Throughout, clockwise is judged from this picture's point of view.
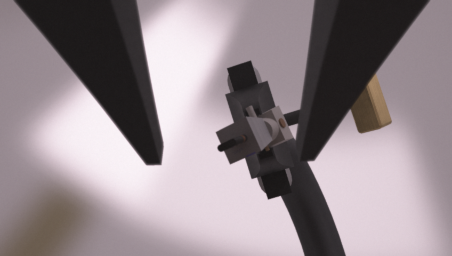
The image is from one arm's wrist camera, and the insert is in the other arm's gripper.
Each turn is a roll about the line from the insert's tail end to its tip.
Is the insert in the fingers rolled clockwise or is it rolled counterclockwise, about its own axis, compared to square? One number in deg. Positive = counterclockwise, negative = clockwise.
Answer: 8
